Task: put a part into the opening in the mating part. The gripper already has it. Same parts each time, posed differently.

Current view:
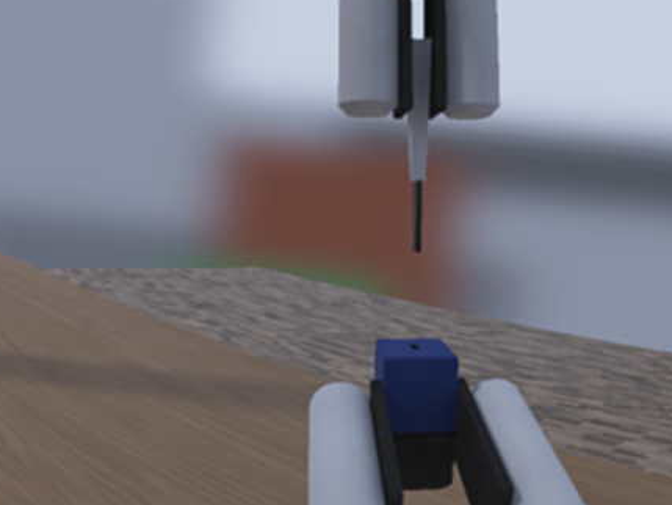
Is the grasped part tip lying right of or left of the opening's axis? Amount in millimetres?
0.0 mm
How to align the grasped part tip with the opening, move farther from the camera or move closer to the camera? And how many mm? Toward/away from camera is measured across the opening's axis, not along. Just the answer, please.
0.0 mm
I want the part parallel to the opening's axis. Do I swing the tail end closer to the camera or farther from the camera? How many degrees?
0.0 deg
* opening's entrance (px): [414, 346]
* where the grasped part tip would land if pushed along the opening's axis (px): [414, 346]

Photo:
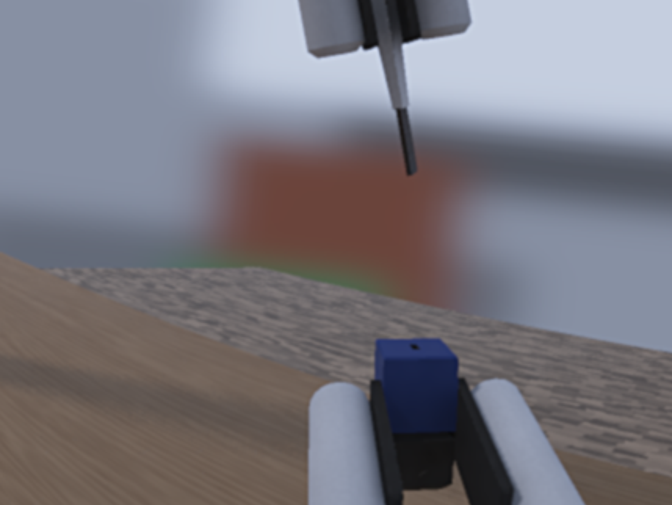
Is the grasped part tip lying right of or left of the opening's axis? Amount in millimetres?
left, 0.9 mm
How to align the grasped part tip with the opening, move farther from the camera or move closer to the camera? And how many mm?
closer, 5.8 mm
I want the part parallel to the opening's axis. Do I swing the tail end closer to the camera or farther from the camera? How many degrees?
farther, 11.7 deg
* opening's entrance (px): [414, 346]
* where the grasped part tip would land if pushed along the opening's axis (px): [409, 339]

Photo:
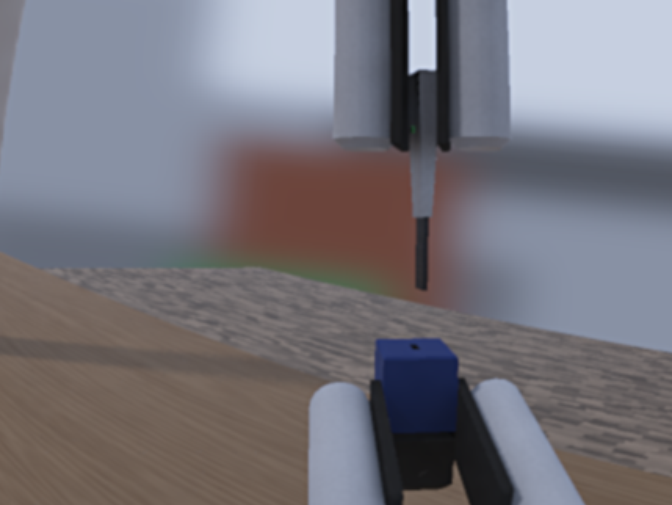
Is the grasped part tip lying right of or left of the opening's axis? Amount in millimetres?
right, 0.8 mm
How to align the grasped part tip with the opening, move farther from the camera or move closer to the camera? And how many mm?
farther, 3.5 mm
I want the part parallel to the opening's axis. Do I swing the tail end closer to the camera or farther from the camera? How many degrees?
0.0 deg
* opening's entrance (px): [414, 346]
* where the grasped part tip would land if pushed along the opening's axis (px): [419, 351]

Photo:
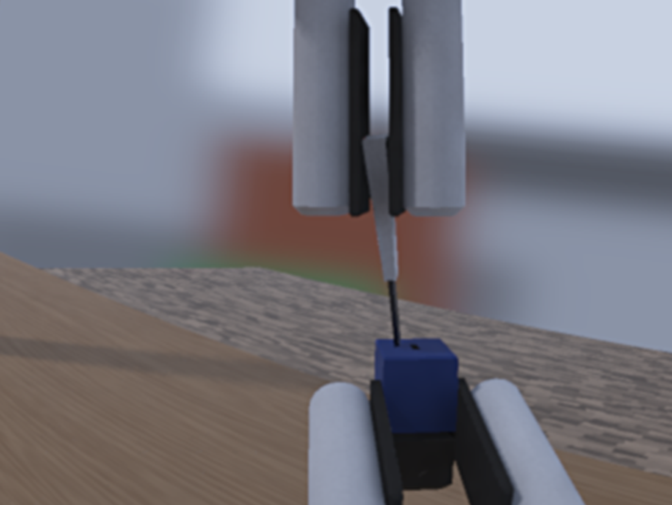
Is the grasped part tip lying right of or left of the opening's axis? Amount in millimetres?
left, 2.9 mm
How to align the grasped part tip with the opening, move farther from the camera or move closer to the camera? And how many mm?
closer, 0.7 mm
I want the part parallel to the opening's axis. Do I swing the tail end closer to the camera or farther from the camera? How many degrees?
farther, 10.1 deg
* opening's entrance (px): [414, 346]
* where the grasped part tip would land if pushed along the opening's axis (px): [397, 345]

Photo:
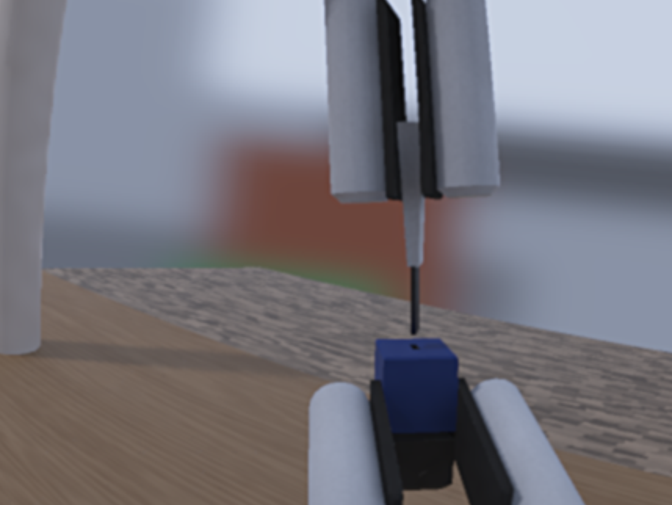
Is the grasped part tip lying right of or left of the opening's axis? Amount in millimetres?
0.0 mm
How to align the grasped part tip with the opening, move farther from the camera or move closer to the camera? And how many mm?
0.0 mm
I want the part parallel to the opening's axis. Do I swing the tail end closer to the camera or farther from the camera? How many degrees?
farther, 7.0 deg
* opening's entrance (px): [414, 346]
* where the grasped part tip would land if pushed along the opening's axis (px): [414, 346]

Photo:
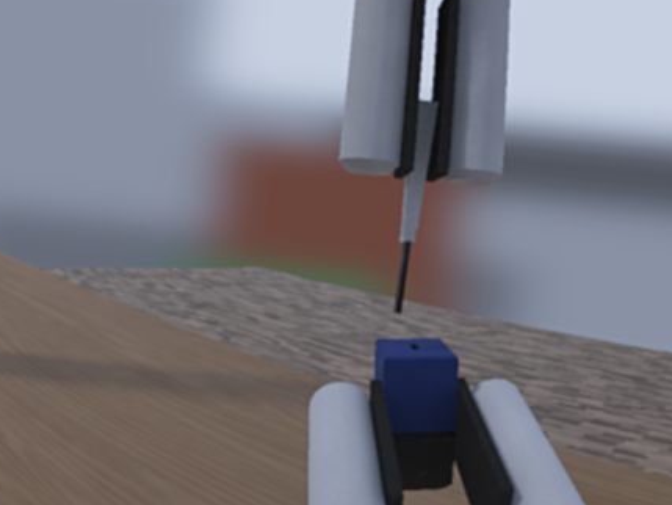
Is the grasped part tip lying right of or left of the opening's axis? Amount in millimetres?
left, 3.0 mm
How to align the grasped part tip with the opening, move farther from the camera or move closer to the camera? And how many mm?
farther, 2.5 mm
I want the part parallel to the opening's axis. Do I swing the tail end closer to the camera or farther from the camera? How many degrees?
closer, 7.4 deg
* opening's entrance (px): [414, 346]
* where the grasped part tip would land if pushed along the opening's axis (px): [396, 349]

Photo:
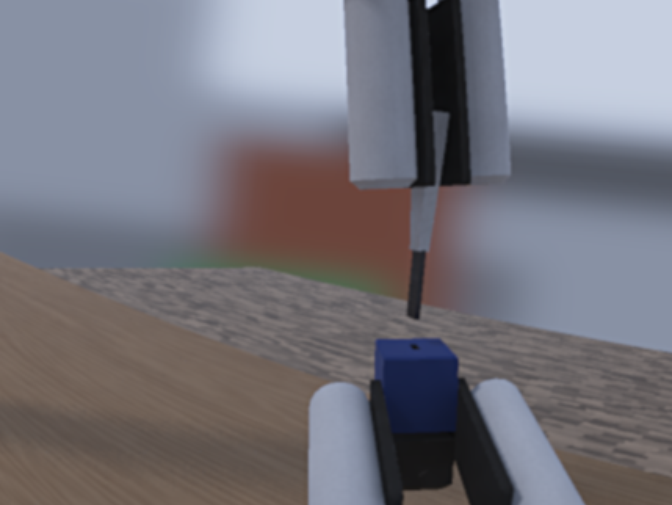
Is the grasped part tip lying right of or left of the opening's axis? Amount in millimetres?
left, 0.4 mm
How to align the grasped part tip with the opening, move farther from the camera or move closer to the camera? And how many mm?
closer, 2.4 mm
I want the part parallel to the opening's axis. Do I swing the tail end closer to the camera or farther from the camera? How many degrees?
closer, 1.0 deg
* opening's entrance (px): [414, 346]
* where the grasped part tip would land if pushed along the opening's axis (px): [412, 343]

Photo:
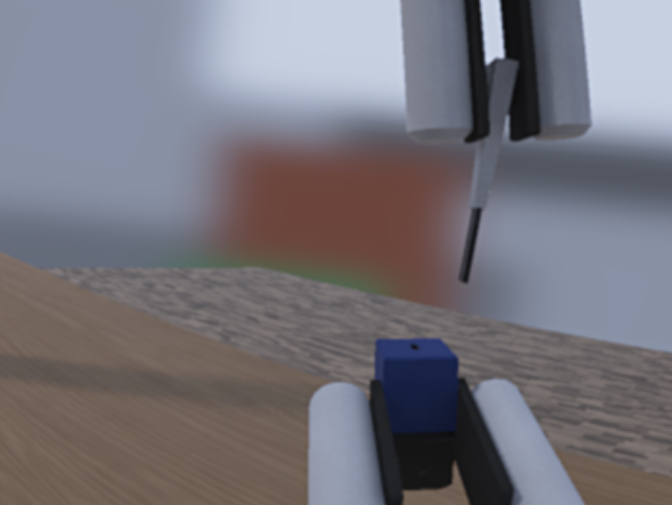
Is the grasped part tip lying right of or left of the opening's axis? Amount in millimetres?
right, 7.6 mm
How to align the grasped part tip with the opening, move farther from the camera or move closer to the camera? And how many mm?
farther, 6.6 mm
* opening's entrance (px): [414, 346]
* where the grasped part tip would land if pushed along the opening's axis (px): [460, 356]
